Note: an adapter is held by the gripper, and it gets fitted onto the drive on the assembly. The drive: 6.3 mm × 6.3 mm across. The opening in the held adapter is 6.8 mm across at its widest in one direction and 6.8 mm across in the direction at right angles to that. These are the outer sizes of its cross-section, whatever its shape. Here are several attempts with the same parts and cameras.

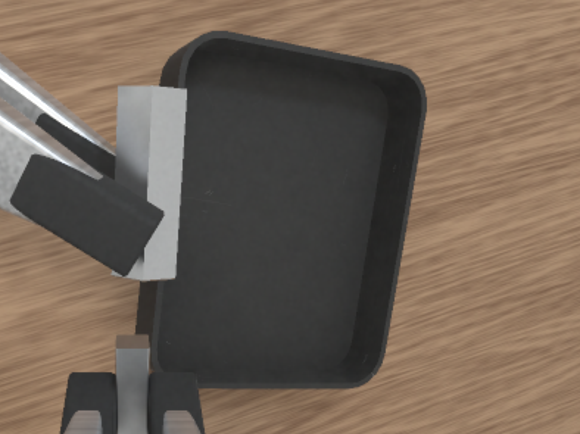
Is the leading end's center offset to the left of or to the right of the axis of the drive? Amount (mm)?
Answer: Right, 2.1 mm
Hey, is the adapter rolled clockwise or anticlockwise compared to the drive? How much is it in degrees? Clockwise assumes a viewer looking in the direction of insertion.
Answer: Clockwise, 2°
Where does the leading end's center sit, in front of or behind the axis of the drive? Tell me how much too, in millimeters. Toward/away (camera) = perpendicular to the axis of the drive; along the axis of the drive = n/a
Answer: Behind, 6.2 mm
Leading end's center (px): (143, 274)
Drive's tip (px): (132, 341)
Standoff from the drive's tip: 11.5 mm

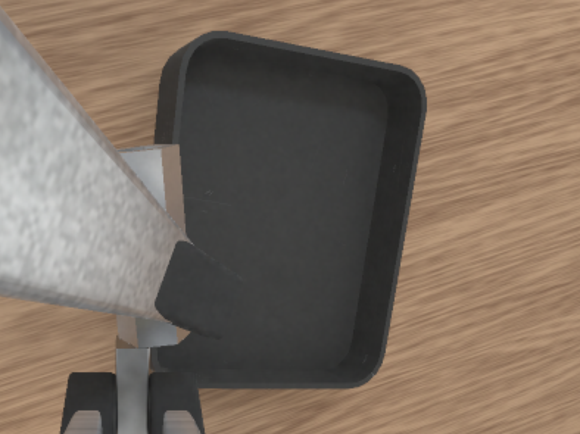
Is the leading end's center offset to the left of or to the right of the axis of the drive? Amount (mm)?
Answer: Right, 4.5 mm
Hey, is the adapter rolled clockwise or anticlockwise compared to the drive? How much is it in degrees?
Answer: Anticlockwise, 31°
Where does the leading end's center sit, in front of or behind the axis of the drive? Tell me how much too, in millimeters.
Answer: In front, 2.4 mm
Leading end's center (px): (156, 335)
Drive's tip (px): (132, 341)
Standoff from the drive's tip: 2.4 mm

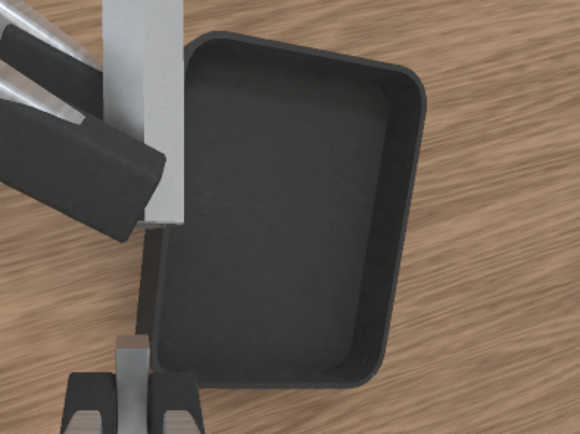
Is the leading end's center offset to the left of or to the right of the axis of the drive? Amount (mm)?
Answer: Right, 2.0 mm
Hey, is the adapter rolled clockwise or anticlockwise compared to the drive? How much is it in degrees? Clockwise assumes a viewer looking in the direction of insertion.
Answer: 0°
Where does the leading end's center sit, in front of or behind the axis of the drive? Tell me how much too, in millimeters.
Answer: In front, 11.4 mm
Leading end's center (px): (144, 226)
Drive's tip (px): (132, 341)
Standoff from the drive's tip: 25.2 mm

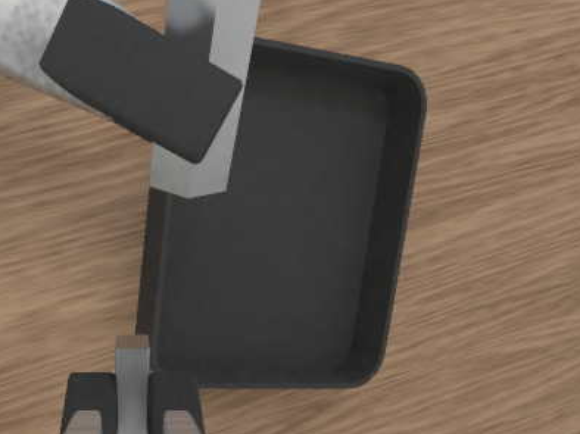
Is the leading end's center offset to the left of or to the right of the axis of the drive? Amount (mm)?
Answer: Right, 8.9 mm
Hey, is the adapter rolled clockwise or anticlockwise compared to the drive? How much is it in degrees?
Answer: 0°
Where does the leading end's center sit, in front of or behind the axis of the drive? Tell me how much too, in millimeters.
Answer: In front, 5.9 mm
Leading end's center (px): (185, 180)
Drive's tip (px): (132, 341)
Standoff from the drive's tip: 31.5 mm

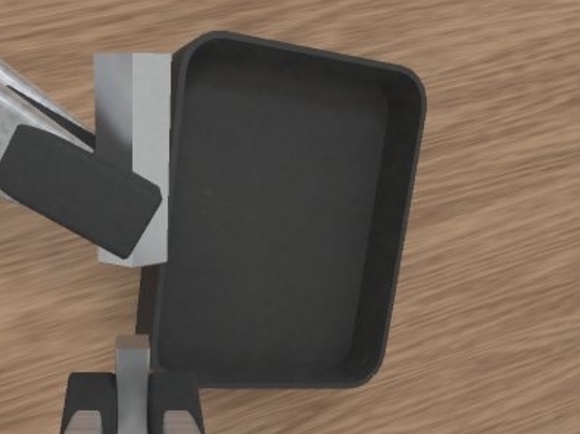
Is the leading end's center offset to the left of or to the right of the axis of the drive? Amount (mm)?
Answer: 0.0 mm
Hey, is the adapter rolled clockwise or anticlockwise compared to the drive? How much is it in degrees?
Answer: 0°
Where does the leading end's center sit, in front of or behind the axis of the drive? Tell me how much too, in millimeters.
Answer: 0.0 mm
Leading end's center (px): (132, 257)
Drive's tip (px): (132, 341)
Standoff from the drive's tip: 16.7 mm

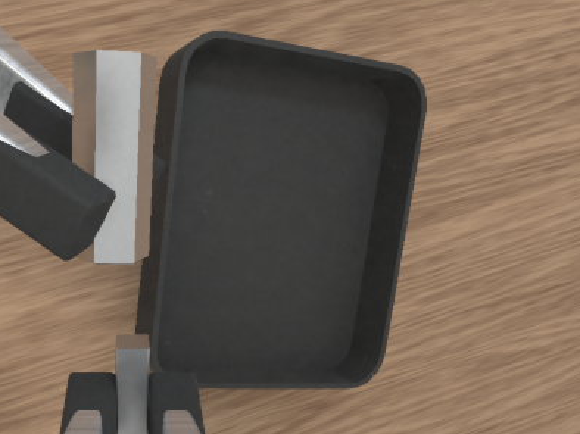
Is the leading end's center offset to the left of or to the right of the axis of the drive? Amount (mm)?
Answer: Left, 3.9 mm
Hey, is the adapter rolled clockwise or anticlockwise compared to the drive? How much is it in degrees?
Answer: Clockwise, 23°
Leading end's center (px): (110, 257)
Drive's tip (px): (132, 341)
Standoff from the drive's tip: 16.8 mm

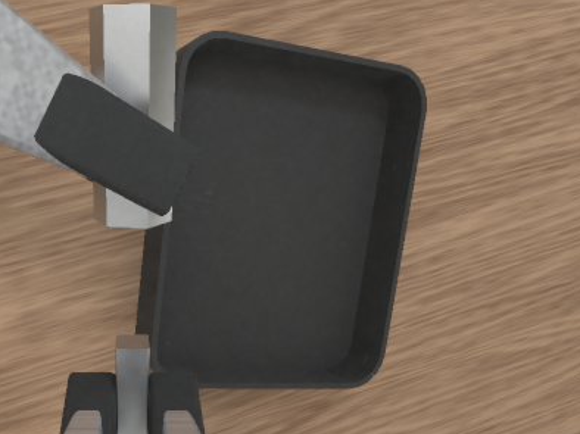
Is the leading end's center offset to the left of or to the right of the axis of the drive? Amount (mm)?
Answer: 0.0 mm
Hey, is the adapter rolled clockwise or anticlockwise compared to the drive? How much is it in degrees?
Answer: Anticlockwise, 22°
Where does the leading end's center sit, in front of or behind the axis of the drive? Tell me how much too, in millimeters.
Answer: Behind, 0.1 mm
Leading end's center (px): (132, 221)
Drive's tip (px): (132, 341)
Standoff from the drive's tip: 23.4 mm
